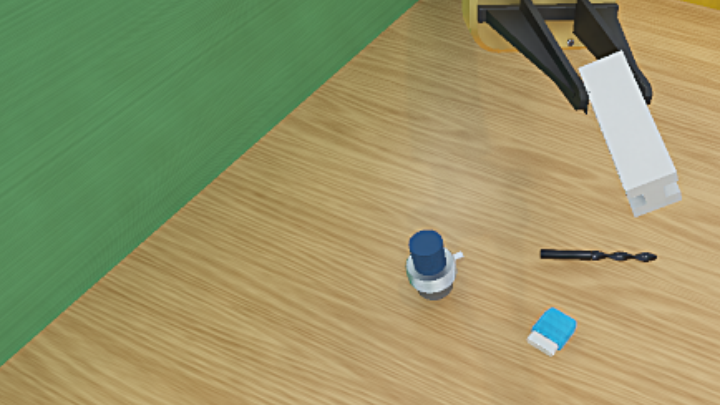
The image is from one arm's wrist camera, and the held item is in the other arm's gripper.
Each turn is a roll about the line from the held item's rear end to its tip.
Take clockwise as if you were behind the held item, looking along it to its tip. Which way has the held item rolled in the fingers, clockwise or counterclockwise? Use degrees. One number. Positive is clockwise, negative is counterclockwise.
26
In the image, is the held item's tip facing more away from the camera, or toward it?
Toward
